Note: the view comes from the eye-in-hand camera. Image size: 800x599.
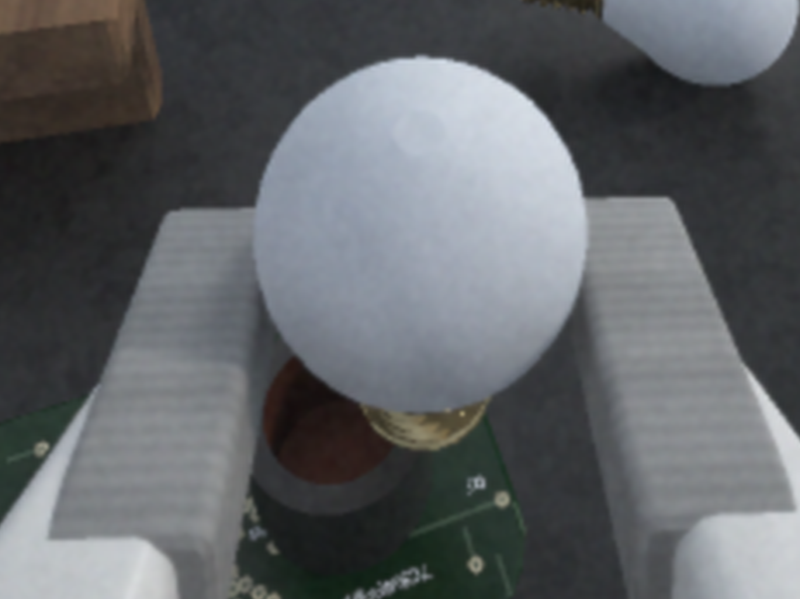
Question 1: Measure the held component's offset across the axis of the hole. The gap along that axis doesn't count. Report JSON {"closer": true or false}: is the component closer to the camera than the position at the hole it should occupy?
{"closer": true}
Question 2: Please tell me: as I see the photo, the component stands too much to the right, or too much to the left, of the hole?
Too much to the right
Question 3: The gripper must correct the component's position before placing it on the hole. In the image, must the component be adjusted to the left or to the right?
To the left
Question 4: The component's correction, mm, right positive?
-9.5 mm
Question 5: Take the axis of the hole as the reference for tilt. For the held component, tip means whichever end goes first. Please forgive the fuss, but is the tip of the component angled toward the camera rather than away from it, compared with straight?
No
